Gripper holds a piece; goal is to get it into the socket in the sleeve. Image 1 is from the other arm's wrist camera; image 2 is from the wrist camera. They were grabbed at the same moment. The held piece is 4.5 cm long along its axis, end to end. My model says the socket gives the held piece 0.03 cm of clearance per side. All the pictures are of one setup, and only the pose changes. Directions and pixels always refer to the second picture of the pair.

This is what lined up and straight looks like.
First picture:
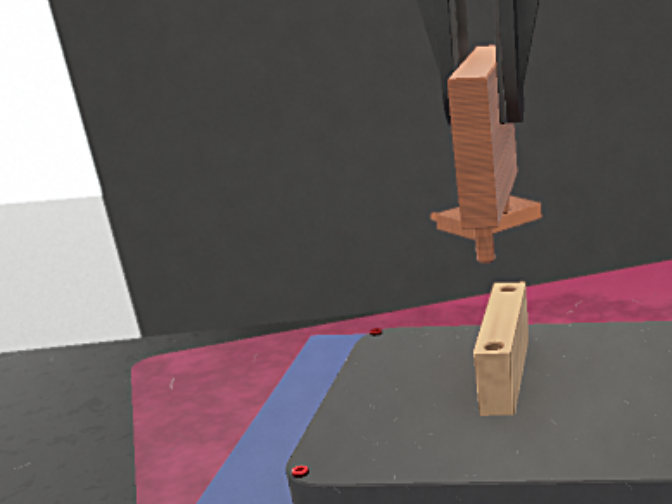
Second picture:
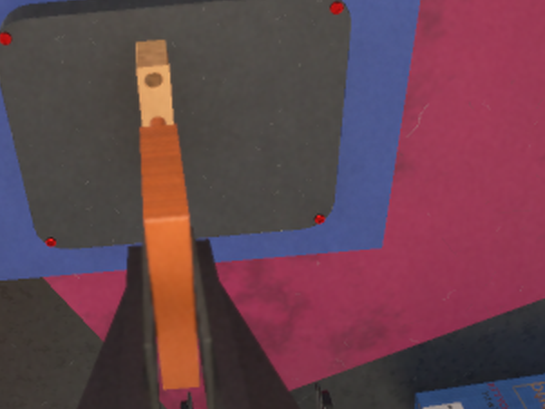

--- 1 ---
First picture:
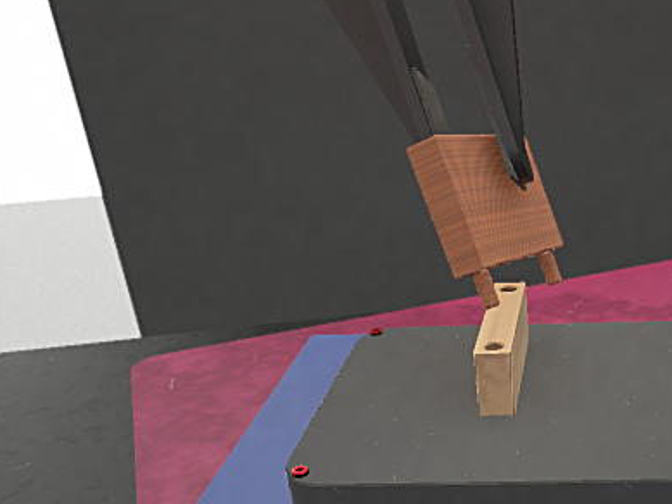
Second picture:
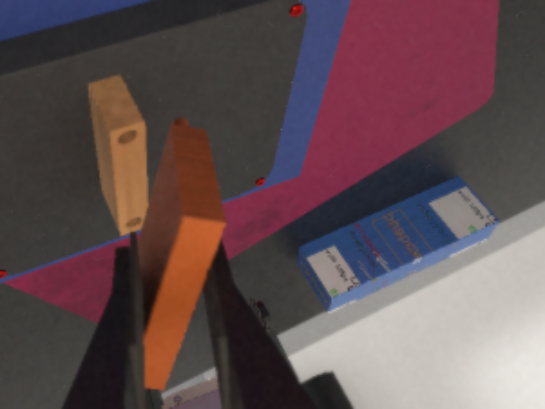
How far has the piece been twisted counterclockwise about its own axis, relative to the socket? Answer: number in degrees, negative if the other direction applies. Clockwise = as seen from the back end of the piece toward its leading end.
-17

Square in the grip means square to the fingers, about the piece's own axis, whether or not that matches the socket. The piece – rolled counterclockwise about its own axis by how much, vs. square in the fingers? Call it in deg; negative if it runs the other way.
-17
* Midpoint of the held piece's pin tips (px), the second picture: x=161, y=186
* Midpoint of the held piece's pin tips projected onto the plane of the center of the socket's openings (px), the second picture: x=154, y=172

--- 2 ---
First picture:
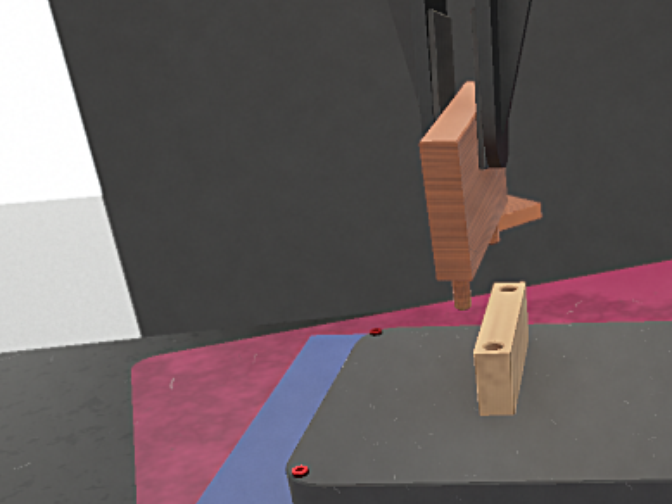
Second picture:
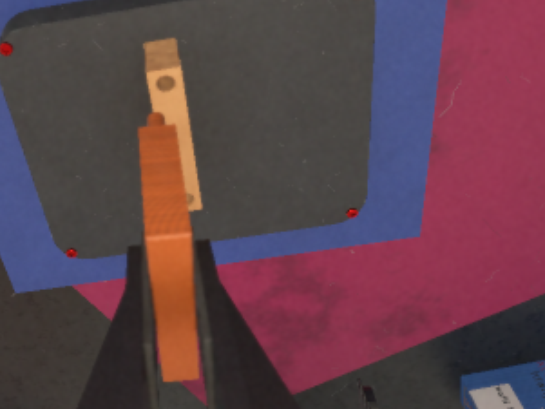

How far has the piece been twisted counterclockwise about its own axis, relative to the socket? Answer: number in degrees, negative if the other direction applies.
-4

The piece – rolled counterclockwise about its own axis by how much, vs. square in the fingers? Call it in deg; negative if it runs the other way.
0
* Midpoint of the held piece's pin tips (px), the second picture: x=161, y=177
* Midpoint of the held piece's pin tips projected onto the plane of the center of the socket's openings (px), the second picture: x=158, y=149

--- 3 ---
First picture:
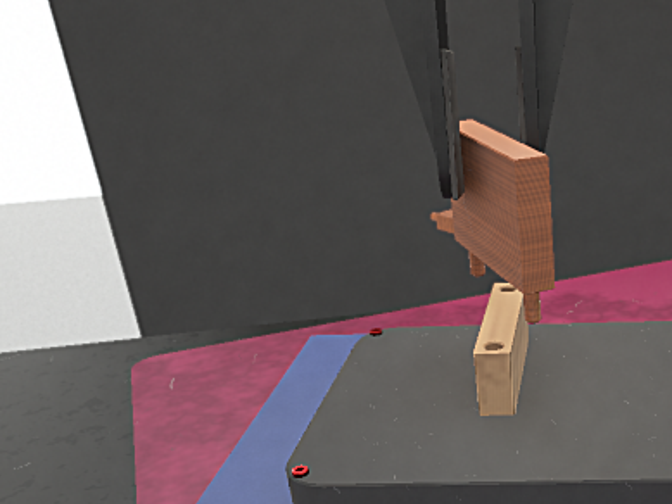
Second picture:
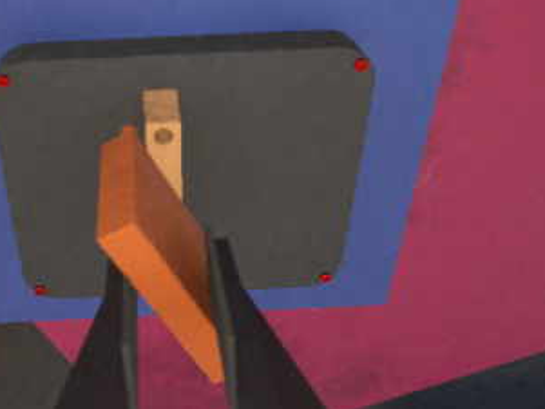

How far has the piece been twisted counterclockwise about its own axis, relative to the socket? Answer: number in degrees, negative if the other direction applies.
27

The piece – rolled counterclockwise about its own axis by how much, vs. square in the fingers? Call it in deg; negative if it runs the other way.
24
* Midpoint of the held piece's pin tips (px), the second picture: x=166, y=186
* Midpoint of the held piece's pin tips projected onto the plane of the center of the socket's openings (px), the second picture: x=165, y=179

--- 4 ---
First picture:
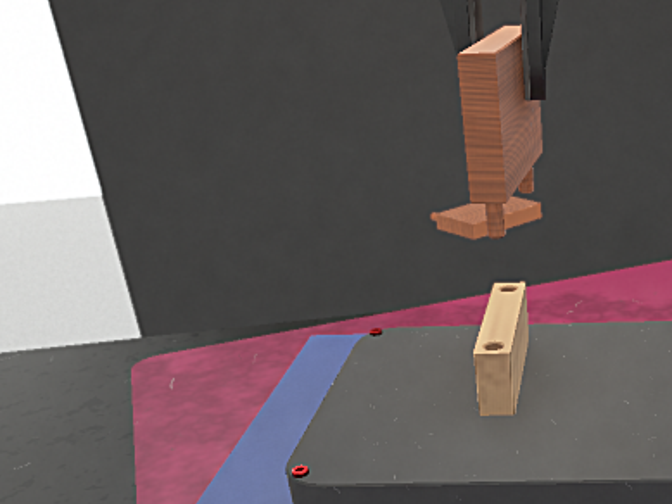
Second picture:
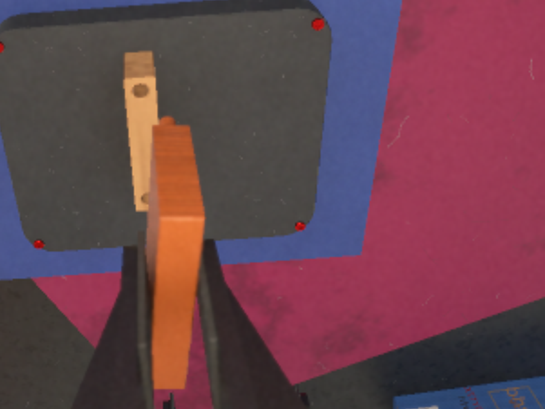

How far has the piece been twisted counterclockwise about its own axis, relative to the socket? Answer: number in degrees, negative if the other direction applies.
-6

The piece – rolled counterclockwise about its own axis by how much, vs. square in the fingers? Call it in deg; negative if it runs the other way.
-7
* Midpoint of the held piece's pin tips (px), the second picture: x=162, y=186
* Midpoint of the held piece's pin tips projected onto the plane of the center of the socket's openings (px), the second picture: x=158, y=133
